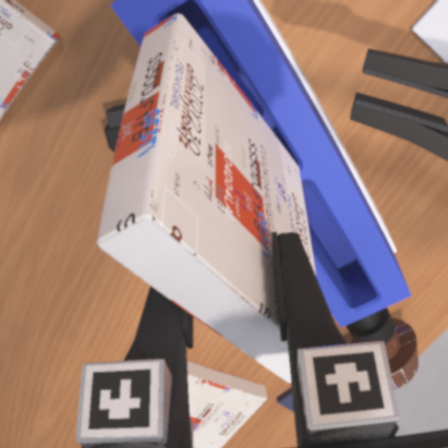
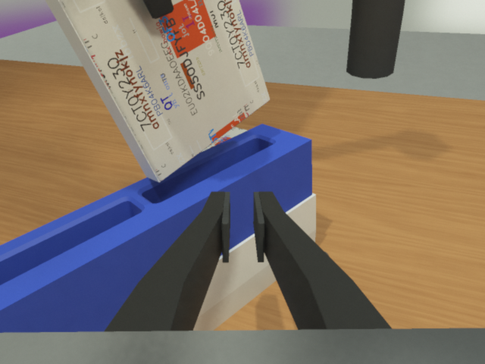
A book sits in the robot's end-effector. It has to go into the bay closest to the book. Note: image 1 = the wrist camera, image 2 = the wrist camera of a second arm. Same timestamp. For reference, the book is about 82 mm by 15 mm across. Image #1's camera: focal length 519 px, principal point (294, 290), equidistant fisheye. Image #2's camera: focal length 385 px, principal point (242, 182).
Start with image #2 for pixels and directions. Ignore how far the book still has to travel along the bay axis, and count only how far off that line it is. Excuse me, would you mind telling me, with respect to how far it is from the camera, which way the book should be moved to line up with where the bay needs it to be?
Nearer the camera
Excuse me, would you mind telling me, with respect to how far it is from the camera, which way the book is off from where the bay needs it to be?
Too far from the camera
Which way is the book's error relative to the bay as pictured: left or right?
Right
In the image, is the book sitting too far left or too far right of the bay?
Right
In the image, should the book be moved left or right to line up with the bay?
Left
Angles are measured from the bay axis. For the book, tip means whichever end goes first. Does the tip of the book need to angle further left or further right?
Further left
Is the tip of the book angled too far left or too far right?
Too far right
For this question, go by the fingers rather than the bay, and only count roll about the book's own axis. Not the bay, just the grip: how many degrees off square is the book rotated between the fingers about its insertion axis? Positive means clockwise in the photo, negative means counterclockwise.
-29°
